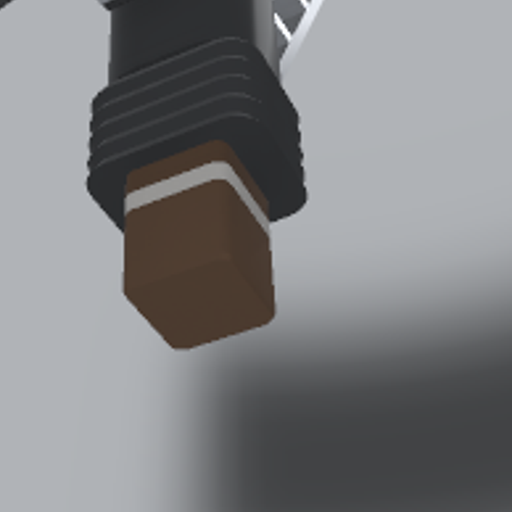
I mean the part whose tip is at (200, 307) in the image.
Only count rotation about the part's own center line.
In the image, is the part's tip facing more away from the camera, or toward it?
Toward

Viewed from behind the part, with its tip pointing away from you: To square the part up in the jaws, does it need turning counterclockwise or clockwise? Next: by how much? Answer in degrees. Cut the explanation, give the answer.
Clockwise, 6°

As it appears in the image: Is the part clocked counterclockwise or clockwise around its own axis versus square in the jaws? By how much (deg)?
Clockwise, 6°
